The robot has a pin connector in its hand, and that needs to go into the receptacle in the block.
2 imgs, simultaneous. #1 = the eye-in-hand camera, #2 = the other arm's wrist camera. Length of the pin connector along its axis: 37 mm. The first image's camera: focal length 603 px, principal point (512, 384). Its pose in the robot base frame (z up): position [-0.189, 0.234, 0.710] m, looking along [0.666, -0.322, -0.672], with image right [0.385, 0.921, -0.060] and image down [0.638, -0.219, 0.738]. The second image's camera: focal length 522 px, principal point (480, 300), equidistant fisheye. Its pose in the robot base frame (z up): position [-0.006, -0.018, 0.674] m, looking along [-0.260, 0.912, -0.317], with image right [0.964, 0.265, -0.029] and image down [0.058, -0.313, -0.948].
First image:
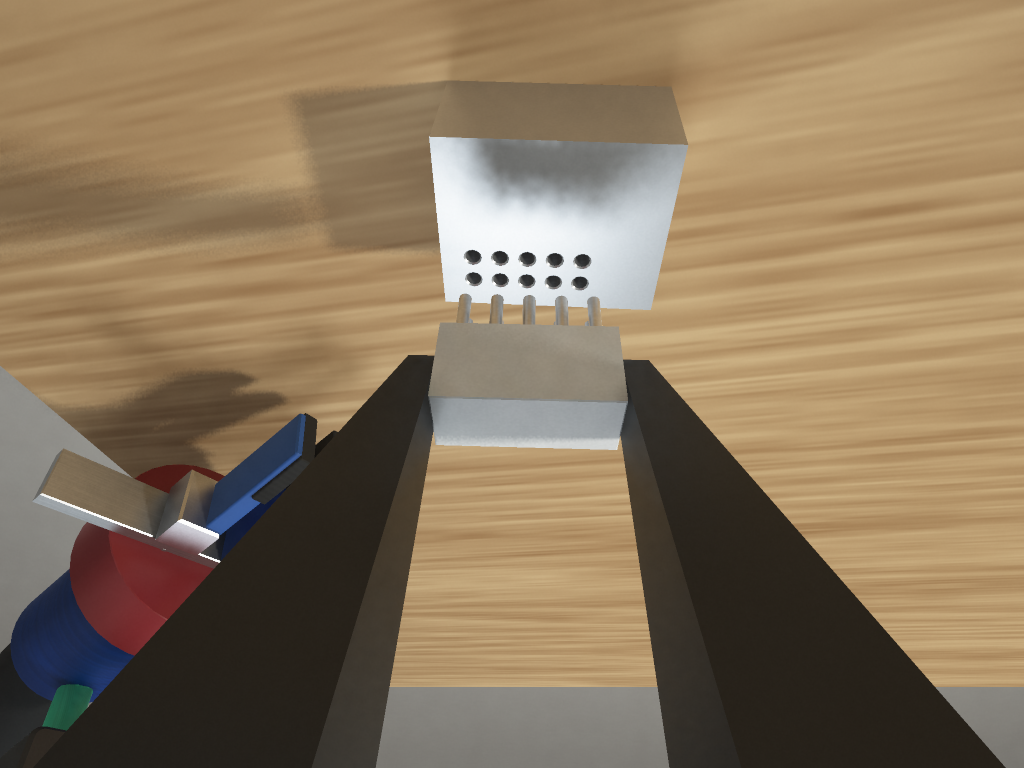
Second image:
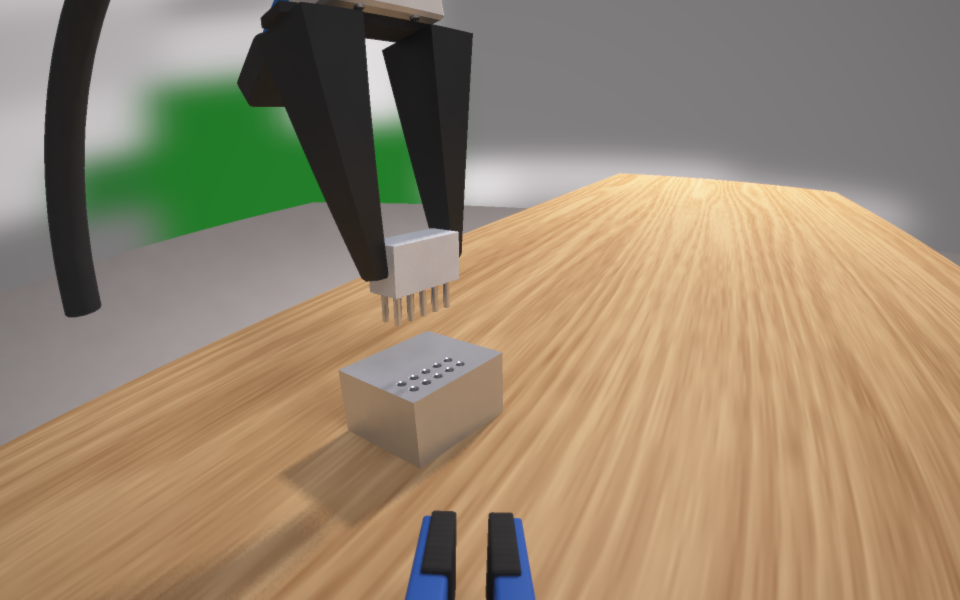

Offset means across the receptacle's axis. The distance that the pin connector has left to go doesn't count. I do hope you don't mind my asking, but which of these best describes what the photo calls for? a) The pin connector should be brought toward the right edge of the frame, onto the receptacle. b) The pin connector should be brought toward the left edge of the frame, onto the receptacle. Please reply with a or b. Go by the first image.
b
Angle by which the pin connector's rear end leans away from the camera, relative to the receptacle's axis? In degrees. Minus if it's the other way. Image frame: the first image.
1
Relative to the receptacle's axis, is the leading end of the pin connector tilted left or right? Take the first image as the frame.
left
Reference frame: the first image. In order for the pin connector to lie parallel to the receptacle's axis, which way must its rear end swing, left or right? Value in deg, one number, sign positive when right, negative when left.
-2
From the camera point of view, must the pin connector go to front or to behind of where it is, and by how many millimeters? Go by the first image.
To behind, 8.2 mm
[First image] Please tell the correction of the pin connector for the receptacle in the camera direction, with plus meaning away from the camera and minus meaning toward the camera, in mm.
+8.2 mm
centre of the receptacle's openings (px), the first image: (527, 270)
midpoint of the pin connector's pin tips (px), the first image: (529, 311)
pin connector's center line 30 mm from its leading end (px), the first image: (527, 401)
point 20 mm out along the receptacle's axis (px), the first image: (523, 315)
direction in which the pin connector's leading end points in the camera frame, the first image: [0.03, -0.75, 0.67]
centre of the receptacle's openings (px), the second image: (431, 373)
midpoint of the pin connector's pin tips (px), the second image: (417, 313)
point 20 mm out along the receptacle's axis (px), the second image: (428, 334)
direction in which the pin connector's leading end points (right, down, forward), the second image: [0.00, 0.95, 0.30]
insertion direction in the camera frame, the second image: [0.03, 0.95, 0.32]
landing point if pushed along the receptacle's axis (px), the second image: (421, 368)
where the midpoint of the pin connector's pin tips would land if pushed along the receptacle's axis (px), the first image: (532, 247)
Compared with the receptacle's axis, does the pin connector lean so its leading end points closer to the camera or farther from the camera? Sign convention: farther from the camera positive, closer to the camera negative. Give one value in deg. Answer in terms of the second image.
-1
